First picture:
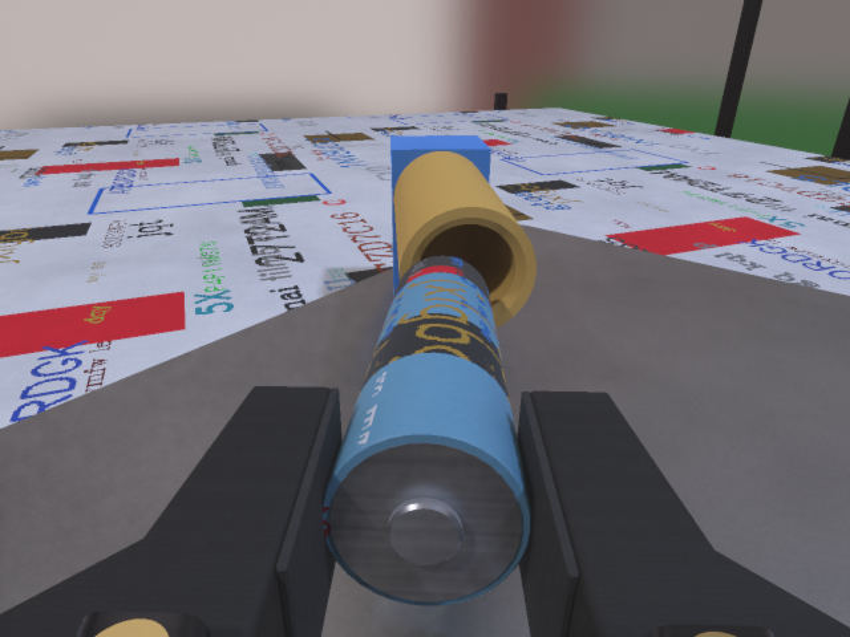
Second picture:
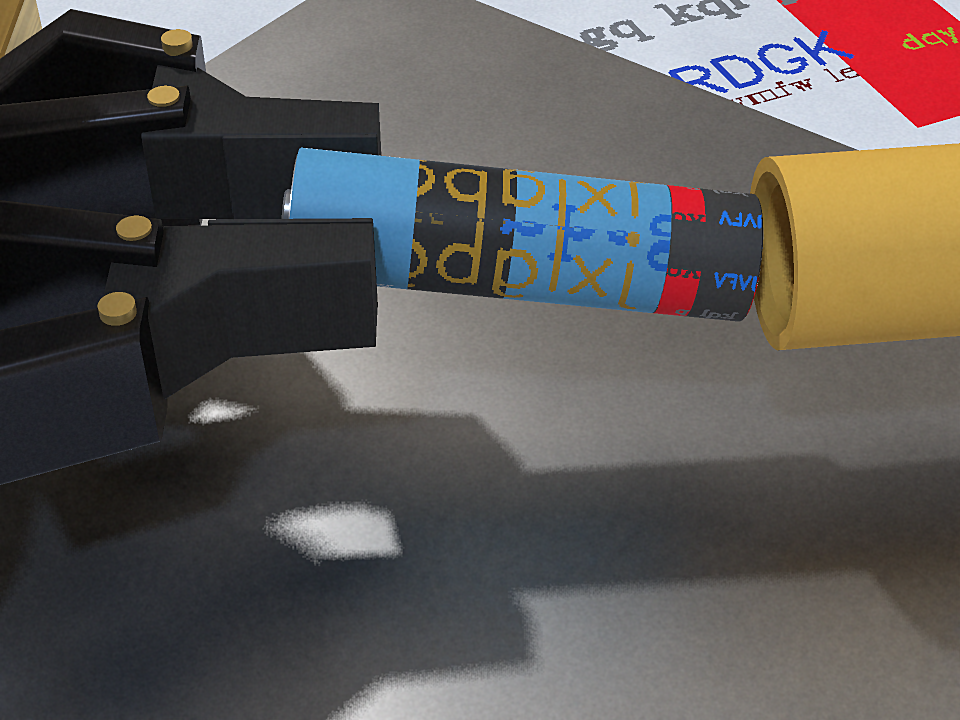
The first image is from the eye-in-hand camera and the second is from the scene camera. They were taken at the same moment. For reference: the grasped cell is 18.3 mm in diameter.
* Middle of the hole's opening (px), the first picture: (468, 274)
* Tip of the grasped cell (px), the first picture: (442, 301)
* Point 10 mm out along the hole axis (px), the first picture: (475, 295)
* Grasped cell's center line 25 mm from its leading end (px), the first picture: (438, 350)
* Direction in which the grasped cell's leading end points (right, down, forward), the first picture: [0.05, -0.33, 0.94]
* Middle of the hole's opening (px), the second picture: (771, 254)
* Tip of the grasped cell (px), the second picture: (748, 258)
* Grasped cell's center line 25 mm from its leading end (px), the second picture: (575, 240)
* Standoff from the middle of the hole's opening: 1.6 mm
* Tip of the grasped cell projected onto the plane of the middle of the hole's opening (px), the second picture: (759, 257)
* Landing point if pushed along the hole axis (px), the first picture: (441, 298)
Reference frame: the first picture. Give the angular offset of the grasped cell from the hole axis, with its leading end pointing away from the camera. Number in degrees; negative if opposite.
8.8
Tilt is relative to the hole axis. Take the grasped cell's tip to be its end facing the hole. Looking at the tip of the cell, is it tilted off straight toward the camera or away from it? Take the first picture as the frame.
Away
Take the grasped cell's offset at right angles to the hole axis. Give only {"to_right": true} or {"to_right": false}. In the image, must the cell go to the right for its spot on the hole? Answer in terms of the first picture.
{"to_right": true}
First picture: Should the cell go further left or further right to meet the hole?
right
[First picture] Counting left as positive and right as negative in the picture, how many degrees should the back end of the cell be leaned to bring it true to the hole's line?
-4.5°
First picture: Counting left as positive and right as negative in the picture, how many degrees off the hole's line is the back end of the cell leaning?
4.5°
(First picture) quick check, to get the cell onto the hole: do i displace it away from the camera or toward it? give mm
toward the camera, 3.2 mm
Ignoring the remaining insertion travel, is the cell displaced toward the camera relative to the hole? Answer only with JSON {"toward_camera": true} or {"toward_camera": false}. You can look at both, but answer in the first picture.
{"toward_camera": false}
